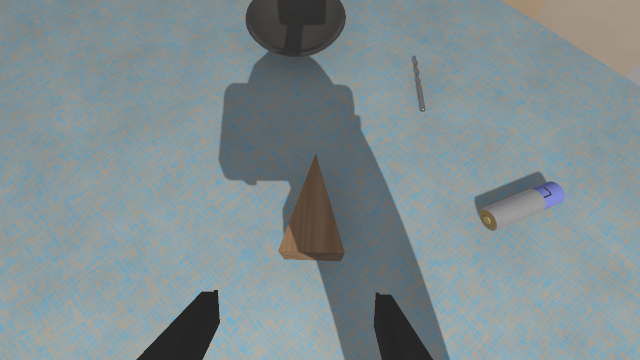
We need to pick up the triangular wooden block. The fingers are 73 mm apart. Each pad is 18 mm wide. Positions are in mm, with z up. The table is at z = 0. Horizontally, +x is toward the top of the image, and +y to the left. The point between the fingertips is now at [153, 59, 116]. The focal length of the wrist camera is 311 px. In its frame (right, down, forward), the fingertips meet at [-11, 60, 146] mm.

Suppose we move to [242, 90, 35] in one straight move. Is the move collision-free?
No.
